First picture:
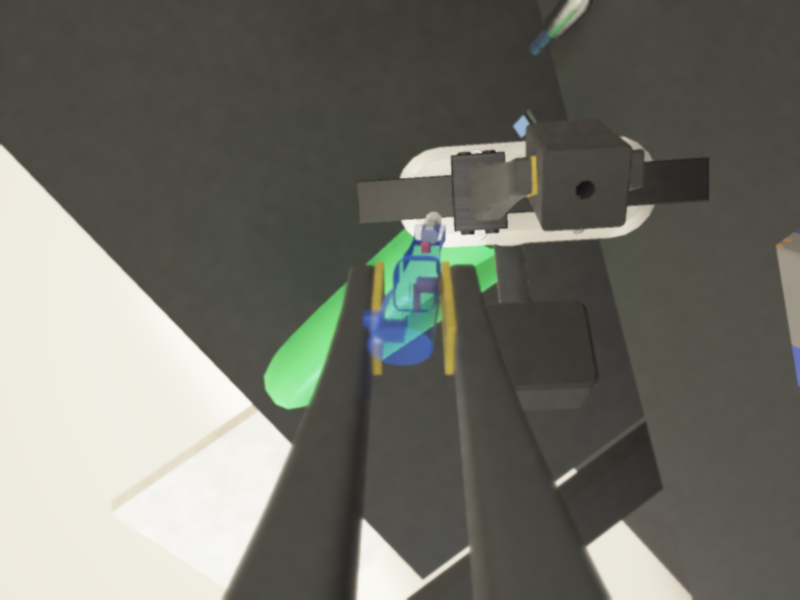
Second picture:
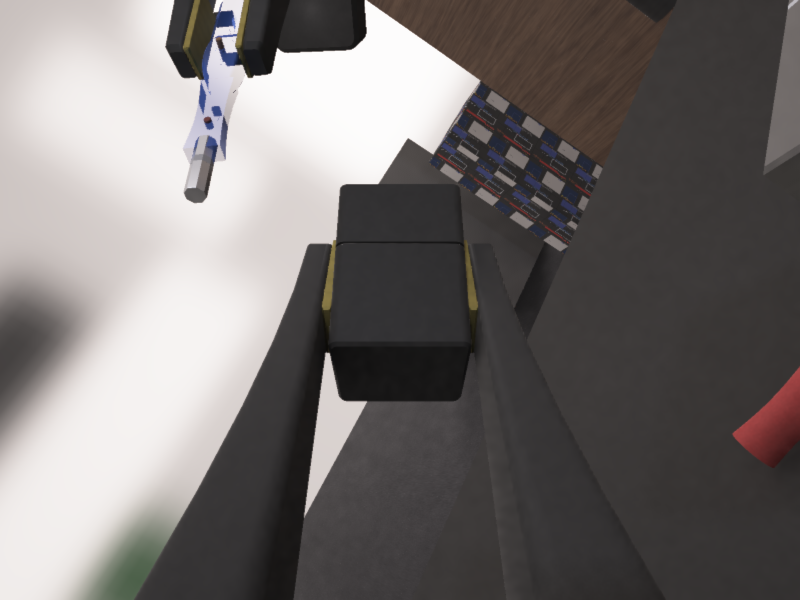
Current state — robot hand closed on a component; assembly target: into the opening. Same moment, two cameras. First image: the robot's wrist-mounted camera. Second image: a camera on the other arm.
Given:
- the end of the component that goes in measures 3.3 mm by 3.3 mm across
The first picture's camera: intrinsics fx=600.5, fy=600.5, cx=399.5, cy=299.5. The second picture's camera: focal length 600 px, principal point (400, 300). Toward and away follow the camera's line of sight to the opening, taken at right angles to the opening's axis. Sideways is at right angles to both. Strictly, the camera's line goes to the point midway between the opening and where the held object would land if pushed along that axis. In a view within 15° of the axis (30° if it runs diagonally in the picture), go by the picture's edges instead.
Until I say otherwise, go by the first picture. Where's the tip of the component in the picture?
(433, 219)
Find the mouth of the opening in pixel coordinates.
(585, 190)
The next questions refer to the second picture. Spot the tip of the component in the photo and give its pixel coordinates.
(195, 195)
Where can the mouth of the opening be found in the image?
(400, 221)
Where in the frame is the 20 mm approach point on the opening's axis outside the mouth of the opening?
(400, 133)
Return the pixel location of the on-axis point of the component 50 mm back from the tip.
(232, 31)
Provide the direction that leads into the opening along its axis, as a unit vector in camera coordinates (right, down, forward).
[0.00, 0.84, -0.54]
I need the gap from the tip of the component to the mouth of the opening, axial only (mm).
2.2 mm
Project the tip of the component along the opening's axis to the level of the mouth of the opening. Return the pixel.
(192, 206)
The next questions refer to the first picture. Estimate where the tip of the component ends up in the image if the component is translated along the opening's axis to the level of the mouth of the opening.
(433, 216)
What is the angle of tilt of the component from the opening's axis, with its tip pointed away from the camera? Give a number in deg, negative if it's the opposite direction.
7
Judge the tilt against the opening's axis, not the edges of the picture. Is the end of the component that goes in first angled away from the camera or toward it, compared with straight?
away
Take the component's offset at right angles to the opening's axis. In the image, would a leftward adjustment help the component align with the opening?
No
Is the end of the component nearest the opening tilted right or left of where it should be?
right
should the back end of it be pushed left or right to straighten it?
right
